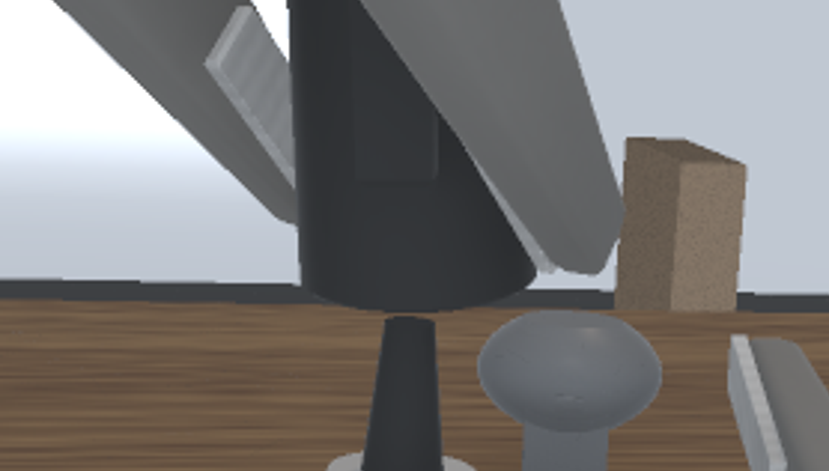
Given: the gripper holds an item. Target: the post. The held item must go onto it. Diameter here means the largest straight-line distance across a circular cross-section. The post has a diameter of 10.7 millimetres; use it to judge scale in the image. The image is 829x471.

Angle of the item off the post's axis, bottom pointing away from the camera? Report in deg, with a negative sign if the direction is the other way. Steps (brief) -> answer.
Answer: Bottom at (418, 277)
10 mm back along its center line: (414, 119)
If it were straight, that would be at (426, 116)
The difference has a component of 1.9 px nearer to the camera
At about 1.69 px/mm, that's 1.9 / 1.69 = 1.1 mm
Its upper end leans asin(1.1 / 10) = 6° that way, so its bottom points further from the camera
So: 6

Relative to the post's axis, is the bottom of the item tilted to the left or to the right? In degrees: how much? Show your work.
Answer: Bottom at (418, 277)
10 mm back along its center line: (414, 119)
If it were straight, that would be at (426, 116)
The difference has a component of 12.2 px to the left
At about 16.52 px/mm, that's 12.2 / 16.52 = 0.7 mm
Its upper end leans asin(0.7 / 10) = 4° that way, so its bottom points to the right
So: Right, 4°

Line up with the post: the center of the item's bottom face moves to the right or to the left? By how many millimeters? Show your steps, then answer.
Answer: Bottom at (418, 277), post at (409, 321)
Gap along the axis ≈ 3.2 mm
Pushed straight on, it lands at (416, 328)
Its miss has a component of 6.6 px to the right
Scale that way ≈ 15.96 px/mm
Offset = 6.6 / 15.96 = 0.4 mm
So: Left, 0.4 mm
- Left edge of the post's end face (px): (384, 320)
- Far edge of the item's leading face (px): (419, 245)
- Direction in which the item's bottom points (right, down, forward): [0.01, 0.95, 0.31]
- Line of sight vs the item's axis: 73°
